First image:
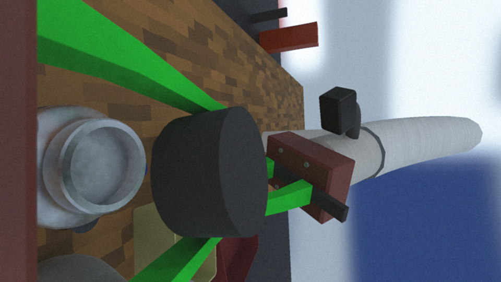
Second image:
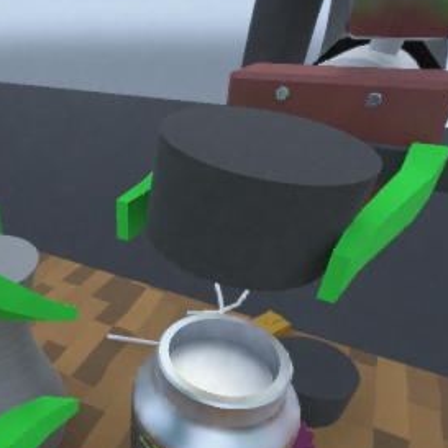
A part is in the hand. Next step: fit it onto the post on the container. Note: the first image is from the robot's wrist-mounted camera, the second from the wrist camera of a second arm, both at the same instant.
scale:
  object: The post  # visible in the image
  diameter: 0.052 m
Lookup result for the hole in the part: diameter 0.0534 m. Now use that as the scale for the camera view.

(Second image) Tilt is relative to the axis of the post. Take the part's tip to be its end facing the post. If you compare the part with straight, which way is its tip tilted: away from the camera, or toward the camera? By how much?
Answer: Away from the camera, 2 degrees
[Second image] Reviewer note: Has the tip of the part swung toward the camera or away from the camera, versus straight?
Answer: The tip has swung 2° away from the camera.
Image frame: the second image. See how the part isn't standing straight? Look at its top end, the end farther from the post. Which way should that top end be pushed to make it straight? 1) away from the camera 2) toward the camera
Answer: 1
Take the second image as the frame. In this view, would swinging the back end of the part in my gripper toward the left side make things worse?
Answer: No
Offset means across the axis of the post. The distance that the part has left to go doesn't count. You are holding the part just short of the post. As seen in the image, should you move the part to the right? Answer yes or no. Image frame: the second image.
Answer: Yes
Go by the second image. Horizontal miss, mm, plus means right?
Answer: -5 mm
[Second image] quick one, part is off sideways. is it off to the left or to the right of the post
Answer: to the left
